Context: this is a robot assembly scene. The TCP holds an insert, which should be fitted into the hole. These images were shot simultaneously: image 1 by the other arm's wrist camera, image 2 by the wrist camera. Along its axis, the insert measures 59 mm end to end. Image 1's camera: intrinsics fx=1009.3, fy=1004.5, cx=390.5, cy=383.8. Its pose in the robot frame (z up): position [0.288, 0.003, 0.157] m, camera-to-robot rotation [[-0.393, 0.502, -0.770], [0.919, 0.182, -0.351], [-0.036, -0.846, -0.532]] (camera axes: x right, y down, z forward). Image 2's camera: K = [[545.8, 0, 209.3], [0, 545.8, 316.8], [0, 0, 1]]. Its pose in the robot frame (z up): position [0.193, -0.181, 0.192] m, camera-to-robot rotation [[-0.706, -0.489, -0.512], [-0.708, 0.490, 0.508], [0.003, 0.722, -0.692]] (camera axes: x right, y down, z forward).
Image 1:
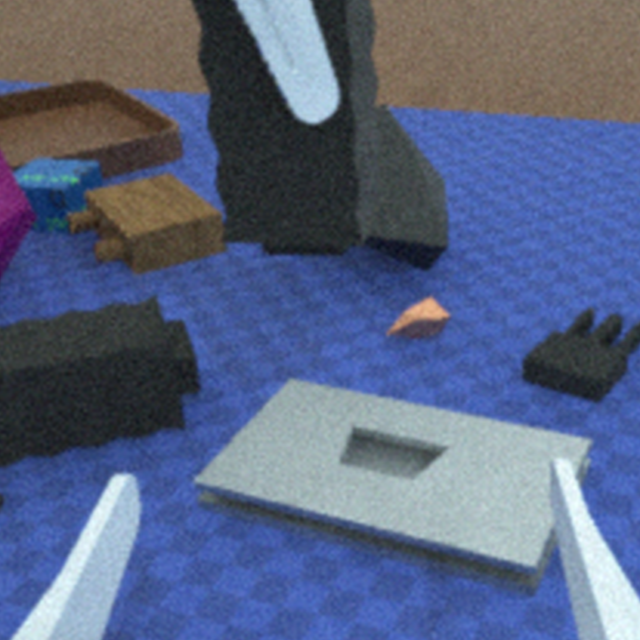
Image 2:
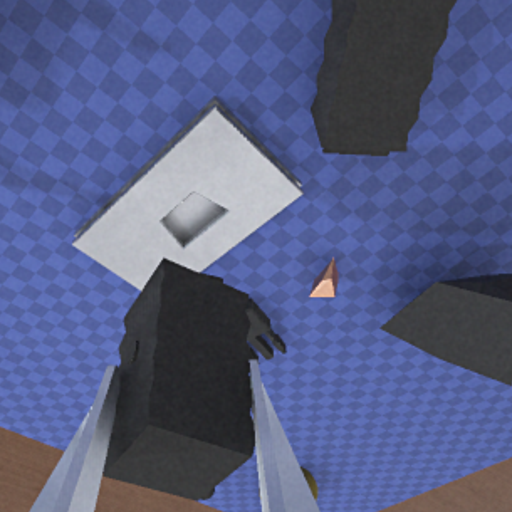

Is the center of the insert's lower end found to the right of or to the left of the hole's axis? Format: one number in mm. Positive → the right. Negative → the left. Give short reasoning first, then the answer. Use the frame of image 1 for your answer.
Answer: Tip at (309, 242), hole at (387, 452)
Gap along the axis ≈ 59.8 mm
Pushed straight in, it lands at (328, 468)
Its miss has a component of 60.2 px to the left
Scale that way ≈ 4.08 px/mm
Offset = 60.2 / 4.08 = 14.8 mm
Final answer: -14.8
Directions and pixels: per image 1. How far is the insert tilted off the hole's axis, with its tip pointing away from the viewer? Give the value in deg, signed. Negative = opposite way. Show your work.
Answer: If it were straight, the insert would be seen about 66° from end-on
It's seen about 65° from end-on
Its back end leans 66 - 65 = 1° toward the viewer, so its tip points away from the viewer
Final answer: 1
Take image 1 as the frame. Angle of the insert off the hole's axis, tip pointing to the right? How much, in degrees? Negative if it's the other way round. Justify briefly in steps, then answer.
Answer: Tip at (309, 242)
20 mm back along its center line: (301, 151)
If it were straight, that would be at (301, 151)
The difference has a component of 0.1 px to the left
At about 4.99 px/mm, that's 0.1 / 4.99 = 0.0 mm
Its back end leans asin(0.0 / 20) = 0° that way
Final answer: 0
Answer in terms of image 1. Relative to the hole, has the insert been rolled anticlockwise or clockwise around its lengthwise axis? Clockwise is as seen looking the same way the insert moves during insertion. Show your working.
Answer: Across its tip, its midline runs from (259, 241) to (359, 243)
Matched to the hole, that would run from (264, 235) to (355, 249)
So it's rolled about 15° anticlockwise
Final answer: anticlockwise
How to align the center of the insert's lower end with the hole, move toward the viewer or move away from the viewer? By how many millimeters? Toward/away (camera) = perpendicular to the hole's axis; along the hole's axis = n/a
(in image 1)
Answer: away, 5.0 mm
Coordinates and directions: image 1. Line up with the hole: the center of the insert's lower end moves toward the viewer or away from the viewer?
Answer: away
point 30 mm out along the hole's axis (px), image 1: (383, 347)
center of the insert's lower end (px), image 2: (185, 292)
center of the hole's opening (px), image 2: (191, 219)
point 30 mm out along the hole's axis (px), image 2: (189, 267)
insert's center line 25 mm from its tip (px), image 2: (182, 354)
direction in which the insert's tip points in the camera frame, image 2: [0.01, -0.72, 0.70]
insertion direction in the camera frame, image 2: [0.00, -0.72, 0.69]
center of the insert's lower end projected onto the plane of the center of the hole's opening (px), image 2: (189, 185)
